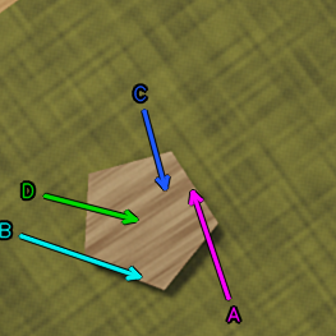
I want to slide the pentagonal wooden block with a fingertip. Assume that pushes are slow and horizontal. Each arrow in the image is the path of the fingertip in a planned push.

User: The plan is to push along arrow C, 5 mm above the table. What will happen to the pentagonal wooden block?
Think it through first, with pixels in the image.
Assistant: The push goes from [144, 111] to [165, 188].
In the image, it goes mostly down.
The center of mass is at [145, 219].
The push's line passes right of the center of mass.
Pushing down, right of the center of mass, turns it clockwise.
Answer: It slides, and turns clockwise by about 15° (seen from above).
